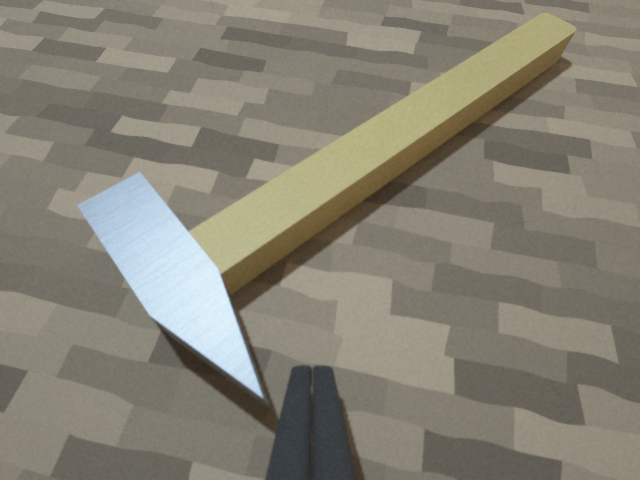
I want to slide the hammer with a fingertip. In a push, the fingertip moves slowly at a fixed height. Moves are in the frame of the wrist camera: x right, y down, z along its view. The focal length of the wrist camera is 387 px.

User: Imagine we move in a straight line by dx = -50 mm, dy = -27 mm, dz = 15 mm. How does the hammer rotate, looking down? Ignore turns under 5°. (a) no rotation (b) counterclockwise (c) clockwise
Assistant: c

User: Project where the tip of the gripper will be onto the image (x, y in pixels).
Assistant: (167, 280)
